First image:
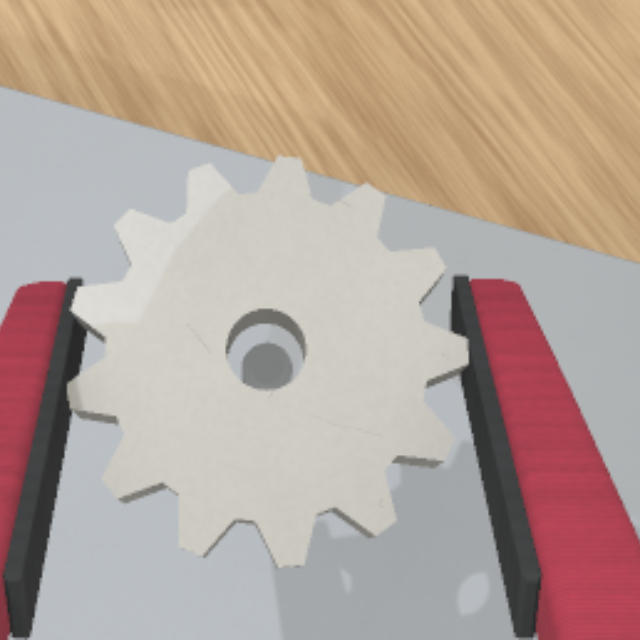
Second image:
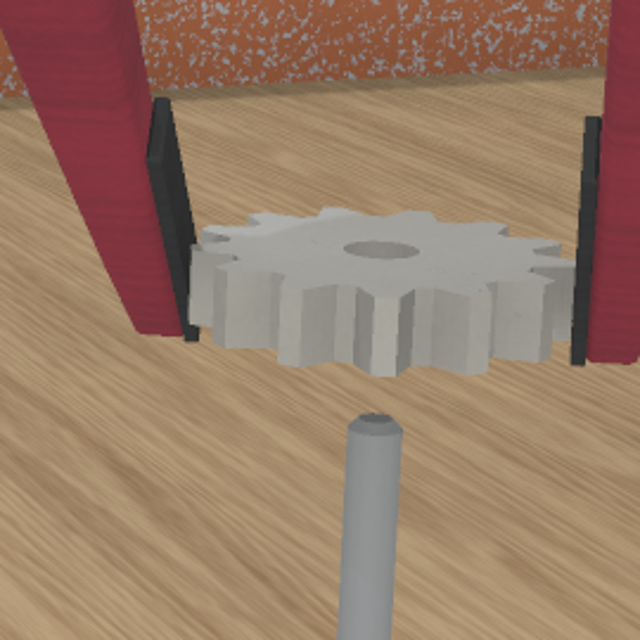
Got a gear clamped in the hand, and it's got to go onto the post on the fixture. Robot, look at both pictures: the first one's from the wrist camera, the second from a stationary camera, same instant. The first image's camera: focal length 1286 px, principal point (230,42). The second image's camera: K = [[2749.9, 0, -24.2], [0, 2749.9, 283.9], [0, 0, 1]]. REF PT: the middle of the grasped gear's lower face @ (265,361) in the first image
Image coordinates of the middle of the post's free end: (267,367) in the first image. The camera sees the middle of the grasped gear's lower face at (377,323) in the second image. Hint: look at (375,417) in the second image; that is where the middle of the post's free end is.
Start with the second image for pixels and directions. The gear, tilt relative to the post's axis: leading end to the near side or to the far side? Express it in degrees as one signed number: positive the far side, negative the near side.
0

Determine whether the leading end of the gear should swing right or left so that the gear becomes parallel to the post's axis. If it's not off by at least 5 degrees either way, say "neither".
neither

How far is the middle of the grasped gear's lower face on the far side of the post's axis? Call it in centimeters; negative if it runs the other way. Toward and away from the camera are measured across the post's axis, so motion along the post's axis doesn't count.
-0.10

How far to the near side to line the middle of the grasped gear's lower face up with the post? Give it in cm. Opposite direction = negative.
-0.10
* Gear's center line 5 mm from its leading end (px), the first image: (265,353)
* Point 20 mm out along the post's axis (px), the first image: (268,335)
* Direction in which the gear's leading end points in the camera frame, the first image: [0.02, 0.39, 0.92]
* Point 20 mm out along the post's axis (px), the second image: (385,231)
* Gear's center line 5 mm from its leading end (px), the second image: (379,277)
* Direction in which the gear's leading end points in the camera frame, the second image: [-0.01, 0.97, 0.25]
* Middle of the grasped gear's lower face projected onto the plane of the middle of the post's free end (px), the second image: (372,420)
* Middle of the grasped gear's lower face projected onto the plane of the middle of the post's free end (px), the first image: (264,377)
